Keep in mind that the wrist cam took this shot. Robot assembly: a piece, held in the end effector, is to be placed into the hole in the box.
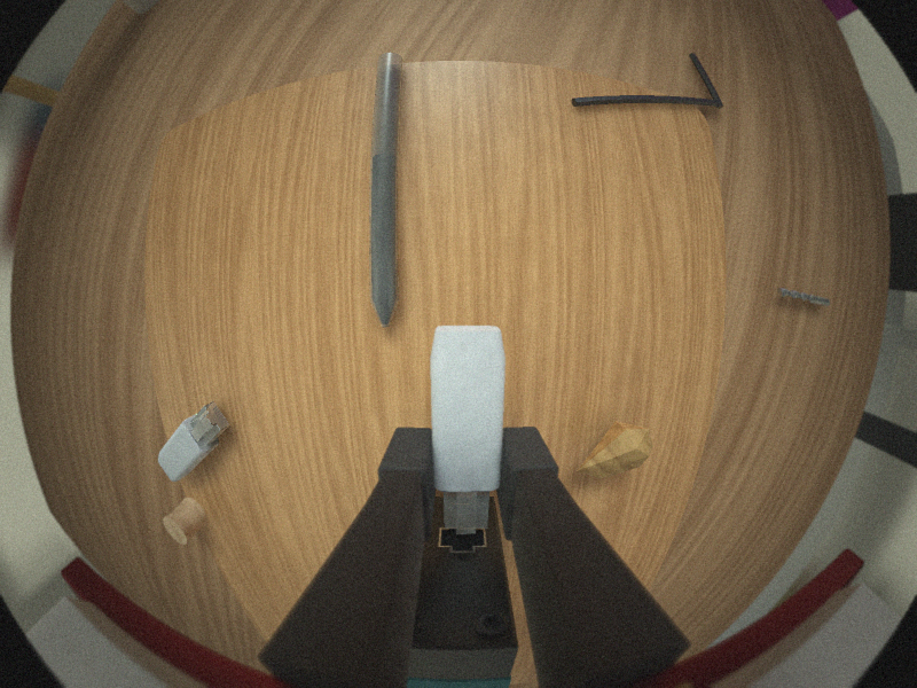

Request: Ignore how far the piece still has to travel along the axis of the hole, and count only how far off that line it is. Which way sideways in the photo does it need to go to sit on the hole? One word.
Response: left

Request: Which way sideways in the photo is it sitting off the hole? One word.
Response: right
